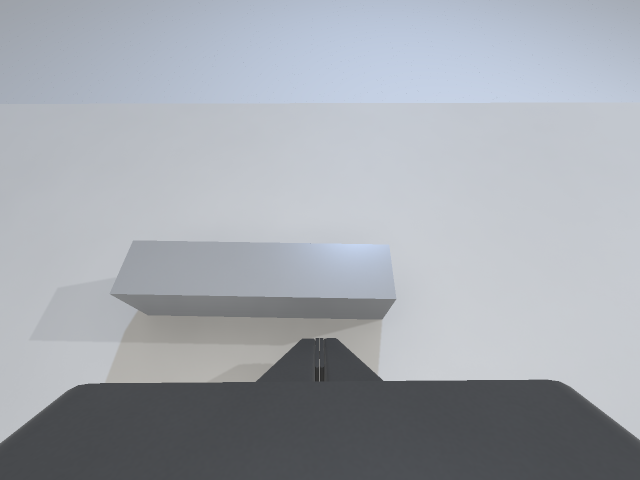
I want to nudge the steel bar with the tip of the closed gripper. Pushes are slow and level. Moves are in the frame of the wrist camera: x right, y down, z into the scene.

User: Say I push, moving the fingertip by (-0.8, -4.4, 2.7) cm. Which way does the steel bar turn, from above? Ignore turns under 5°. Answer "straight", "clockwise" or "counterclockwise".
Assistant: counterclockwise

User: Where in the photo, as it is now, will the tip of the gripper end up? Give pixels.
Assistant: (305, 246)
